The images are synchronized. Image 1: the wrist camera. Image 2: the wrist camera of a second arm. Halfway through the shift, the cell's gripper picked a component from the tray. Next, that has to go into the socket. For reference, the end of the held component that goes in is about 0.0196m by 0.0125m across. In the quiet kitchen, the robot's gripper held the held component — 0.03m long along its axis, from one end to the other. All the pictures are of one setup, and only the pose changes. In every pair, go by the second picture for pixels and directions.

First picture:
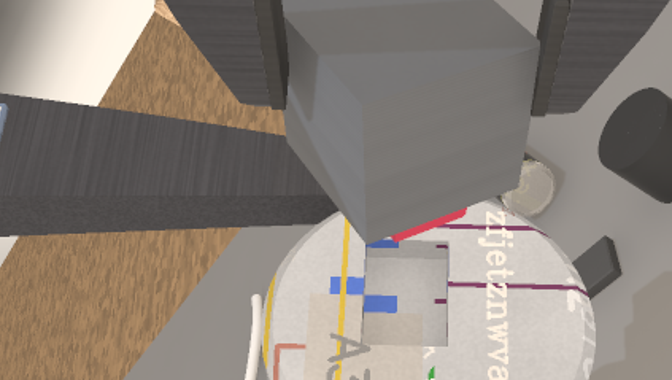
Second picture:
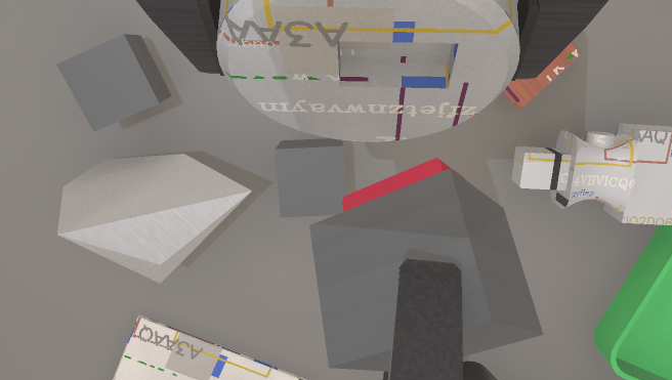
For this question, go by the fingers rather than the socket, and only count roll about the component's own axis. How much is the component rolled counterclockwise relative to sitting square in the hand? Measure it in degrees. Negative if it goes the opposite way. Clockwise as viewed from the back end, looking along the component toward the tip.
31
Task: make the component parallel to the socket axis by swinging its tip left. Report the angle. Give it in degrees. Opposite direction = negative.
-12
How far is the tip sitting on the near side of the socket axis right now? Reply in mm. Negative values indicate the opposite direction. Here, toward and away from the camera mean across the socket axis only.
1
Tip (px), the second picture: [404, 186]
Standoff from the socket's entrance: 26 mm

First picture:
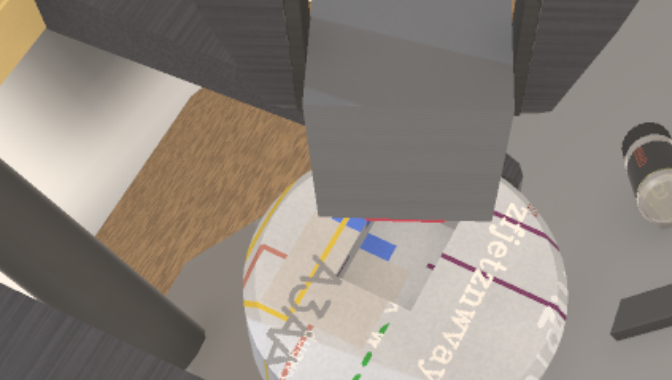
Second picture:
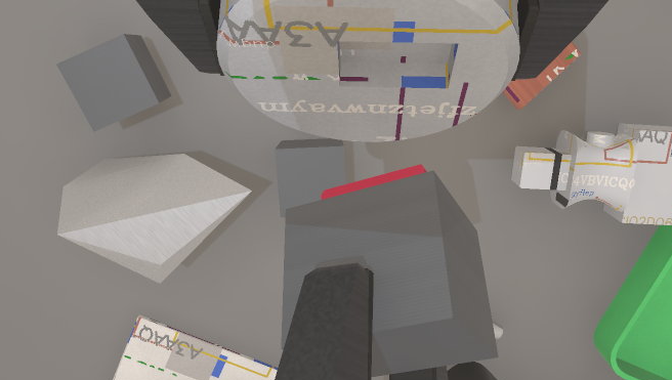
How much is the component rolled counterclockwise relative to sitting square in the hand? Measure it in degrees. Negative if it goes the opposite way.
0
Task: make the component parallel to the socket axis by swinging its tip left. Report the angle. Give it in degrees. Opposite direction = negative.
-4
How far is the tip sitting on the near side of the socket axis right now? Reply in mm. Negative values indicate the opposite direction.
0
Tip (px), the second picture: [384, 191]
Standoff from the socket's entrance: 26 mm

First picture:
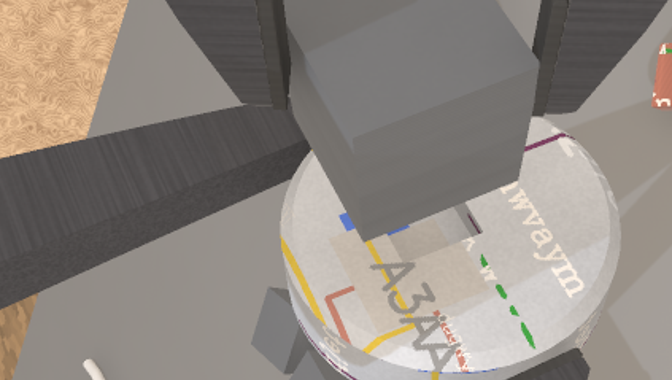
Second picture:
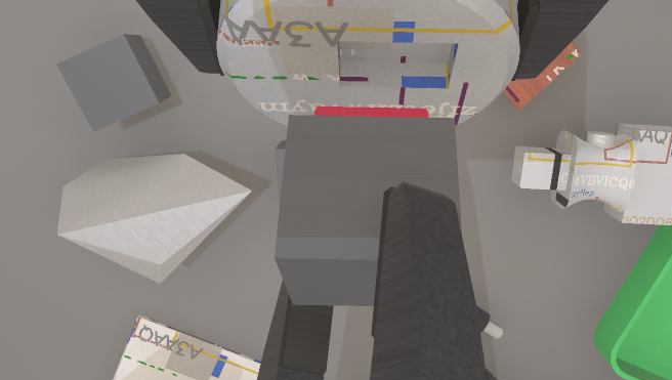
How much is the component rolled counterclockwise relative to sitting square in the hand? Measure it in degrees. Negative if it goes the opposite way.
27
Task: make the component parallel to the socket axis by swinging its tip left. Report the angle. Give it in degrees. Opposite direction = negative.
0
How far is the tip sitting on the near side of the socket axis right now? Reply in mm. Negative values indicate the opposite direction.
5
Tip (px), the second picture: [371, 124]
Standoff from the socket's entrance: 15 mm
